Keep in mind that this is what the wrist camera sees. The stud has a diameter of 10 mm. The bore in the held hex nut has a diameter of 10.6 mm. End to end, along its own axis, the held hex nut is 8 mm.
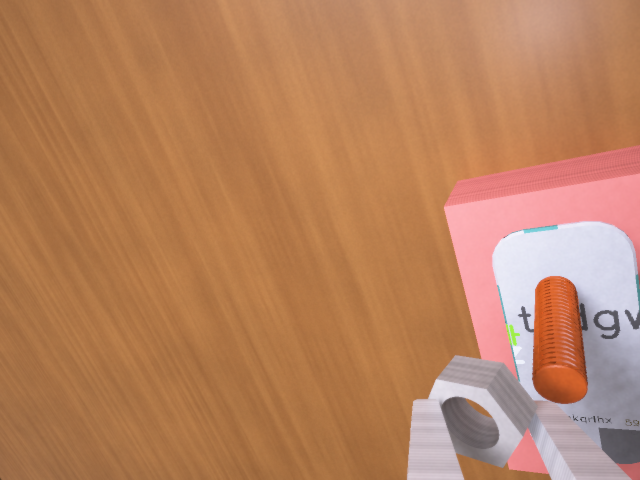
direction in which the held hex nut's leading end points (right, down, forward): [0.64, -0.35, 0.69]
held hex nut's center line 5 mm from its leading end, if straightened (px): [484, 413]
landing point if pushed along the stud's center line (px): [491, 363]
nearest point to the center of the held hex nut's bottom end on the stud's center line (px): [561, 420]
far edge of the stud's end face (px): [557, 404]
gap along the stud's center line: 9 mm
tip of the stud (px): [559, 385]

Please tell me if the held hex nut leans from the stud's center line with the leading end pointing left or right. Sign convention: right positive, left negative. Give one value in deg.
15

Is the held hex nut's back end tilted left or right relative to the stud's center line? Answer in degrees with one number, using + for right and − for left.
-15

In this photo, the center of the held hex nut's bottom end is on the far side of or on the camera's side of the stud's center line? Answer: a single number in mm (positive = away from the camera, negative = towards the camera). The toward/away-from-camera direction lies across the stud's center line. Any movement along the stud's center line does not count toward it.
-3

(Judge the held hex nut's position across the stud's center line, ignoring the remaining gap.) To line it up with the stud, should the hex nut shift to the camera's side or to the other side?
the other side
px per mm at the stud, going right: 5.8
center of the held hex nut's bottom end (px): [487, 394]
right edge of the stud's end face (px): [587, 390]
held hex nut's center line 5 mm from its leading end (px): [476, 410]
